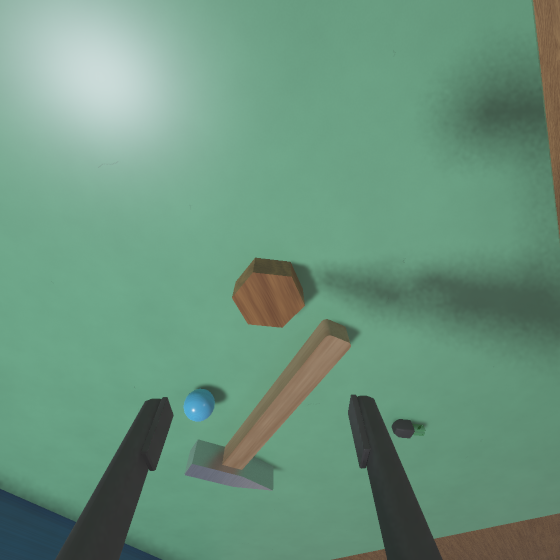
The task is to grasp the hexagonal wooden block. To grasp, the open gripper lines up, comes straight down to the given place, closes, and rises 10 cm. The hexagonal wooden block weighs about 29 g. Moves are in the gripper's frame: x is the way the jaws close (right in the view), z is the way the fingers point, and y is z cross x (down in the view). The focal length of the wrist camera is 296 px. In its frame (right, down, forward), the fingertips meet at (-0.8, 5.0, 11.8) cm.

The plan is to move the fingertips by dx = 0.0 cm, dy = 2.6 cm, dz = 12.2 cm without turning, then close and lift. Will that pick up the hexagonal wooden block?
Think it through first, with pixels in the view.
Open fingertips: (225, 290) and (315, 289)
Their height above the table: 1.3 cm
Way in: clear.
The fingers overlap it by 1.1 cm from their tips.
Width at the pads: 5.4 cm
Once gripped, the pads press on it about 10° from head-on.
Weight: about 29 g
Center of mass: (269, 293), 0.4 cm horizontally from the middle of where it's gripped
The pads can hold that.
Answer: Yes.

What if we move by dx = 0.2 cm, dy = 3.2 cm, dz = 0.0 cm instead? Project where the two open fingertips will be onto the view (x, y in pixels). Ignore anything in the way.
(190, 449) and (346, 447)

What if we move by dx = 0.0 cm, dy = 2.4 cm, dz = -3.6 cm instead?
(153, 543) and (362, 542)

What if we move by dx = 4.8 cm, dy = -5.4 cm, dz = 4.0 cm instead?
(287, 238) and (457, 235)

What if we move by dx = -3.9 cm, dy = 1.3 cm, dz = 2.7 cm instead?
(115, 375) and (256, 373)

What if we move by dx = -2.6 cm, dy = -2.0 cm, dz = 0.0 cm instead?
(87, 372) and (281, 369)

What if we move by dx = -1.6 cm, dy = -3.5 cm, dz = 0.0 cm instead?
(102, 341) and (311, 338)
